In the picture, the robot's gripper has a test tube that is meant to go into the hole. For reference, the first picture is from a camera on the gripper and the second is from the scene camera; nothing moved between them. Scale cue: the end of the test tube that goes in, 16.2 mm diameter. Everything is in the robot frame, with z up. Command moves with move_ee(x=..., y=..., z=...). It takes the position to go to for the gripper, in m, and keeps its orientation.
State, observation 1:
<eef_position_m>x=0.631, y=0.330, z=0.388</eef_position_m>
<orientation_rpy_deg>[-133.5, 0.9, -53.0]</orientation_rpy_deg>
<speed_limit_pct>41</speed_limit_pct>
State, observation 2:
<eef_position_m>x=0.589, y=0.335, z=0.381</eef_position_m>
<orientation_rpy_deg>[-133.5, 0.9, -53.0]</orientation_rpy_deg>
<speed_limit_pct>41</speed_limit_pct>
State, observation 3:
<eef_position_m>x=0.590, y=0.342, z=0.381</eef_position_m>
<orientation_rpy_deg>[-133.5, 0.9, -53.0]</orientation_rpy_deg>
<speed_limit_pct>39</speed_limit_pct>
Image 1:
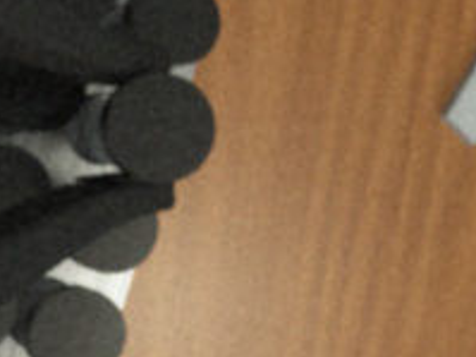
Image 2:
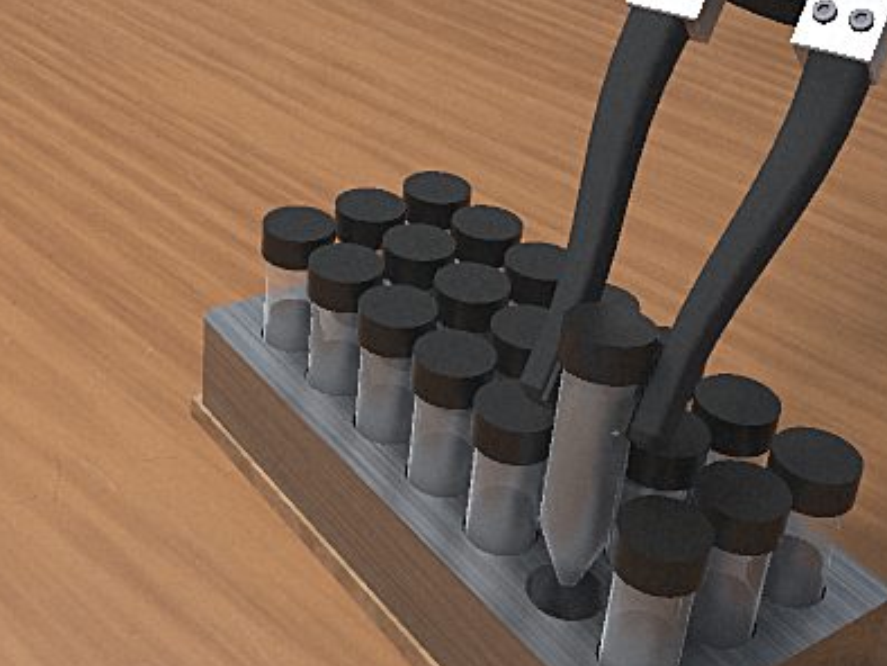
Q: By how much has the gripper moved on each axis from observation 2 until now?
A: x=0.001, y=0.007, z=0.000
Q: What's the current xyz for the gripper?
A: x=0.590, y=0.342, z=0.381
